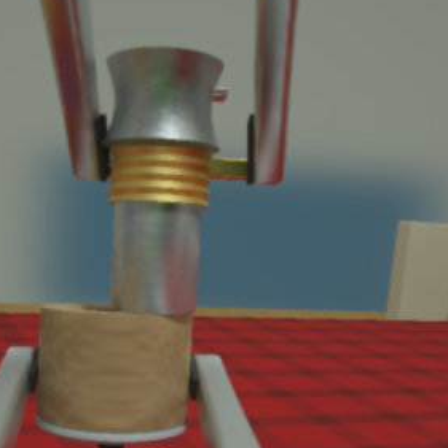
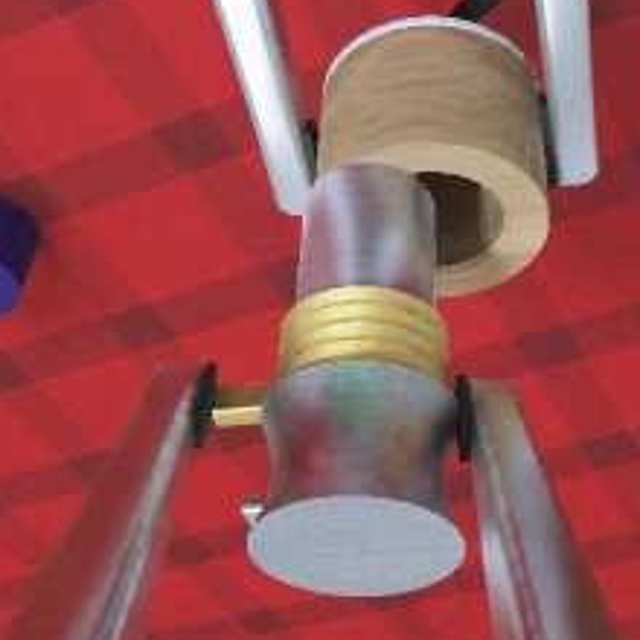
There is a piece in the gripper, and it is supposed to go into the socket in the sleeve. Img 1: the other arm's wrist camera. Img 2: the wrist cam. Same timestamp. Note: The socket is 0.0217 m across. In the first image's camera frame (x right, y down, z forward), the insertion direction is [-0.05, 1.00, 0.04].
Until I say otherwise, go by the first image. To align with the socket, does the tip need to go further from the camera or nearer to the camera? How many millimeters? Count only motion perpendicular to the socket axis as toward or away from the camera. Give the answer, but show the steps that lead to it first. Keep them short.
The first image: tip at [153, 311], socket at [117, 308]
The second image: tip at [369, 206], socket at [431, 225]
Let g be the gap along the axis, d the offset away from the first image's camera, and s the offset to the right in the first image
s ≈ 8.2 mm
In the first image it looks -0.2 mm out along the axis: 1.0 g + 0.06 d = -0.2
In the second image it looks -2.8 mm out along the axis: 0.76 g + 0.65 d + 0.09 s = -2.8
Solving: g = 0.1 mm, d = -5.6 mm
So: Further, 5.6 mm
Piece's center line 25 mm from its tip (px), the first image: [158, 199]
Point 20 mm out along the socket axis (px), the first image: [121, 222]
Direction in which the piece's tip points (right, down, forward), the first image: [-0.05, 1.00, 0.04]
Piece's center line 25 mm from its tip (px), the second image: [364, 346]
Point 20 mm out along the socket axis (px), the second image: [431, 335]
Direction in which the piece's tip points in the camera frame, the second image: [0.01, -0.77, 0.63]
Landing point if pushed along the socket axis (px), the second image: [369, 205]
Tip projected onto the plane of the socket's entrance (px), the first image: [153, 312]
